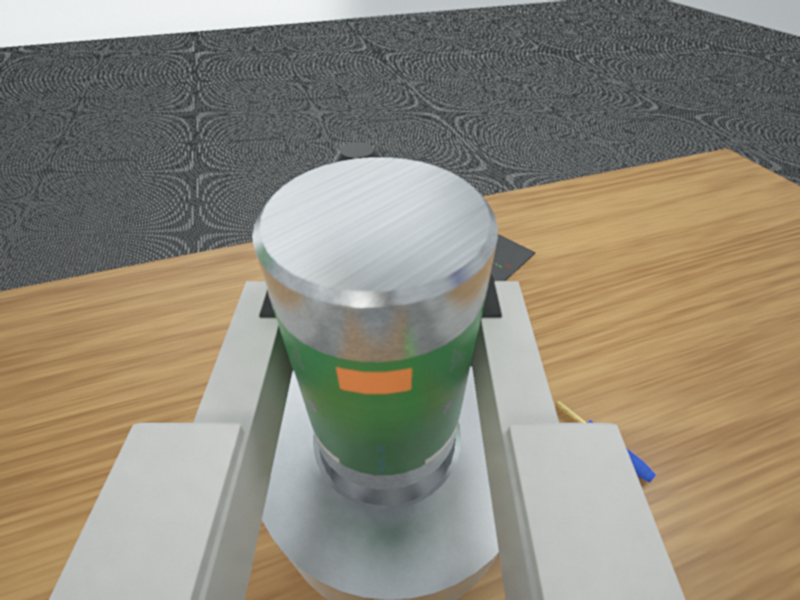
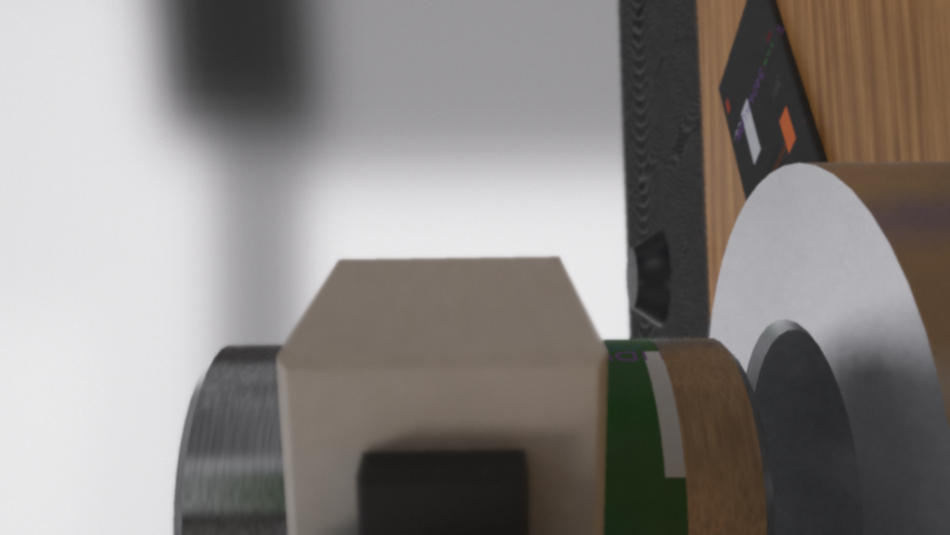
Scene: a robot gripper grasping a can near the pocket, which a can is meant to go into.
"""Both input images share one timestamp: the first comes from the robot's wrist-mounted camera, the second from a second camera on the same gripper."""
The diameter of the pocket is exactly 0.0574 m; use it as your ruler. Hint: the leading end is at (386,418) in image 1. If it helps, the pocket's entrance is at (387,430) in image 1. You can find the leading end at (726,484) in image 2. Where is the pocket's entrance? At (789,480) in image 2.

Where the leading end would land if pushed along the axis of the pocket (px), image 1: (386,433)

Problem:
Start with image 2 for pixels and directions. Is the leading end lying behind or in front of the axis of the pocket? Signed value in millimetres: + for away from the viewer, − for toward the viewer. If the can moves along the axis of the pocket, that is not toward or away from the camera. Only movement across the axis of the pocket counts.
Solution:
-1
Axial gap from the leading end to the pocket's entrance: 12 mm
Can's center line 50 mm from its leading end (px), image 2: (462,488)
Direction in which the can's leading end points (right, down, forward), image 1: [0.00, 0.69, 0.72]

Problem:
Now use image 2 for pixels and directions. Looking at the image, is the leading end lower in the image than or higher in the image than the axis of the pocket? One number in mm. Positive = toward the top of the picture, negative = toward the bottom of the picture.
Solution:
-1

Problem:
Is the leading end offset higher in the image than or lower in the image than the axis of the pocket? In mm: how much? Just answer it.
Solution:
Lower, 1 mm
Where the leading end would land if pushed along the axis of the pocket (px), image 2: (791,483)
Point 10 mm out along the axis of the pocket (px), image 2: (737,481)
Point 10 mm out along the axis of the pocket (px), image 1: (386,419)
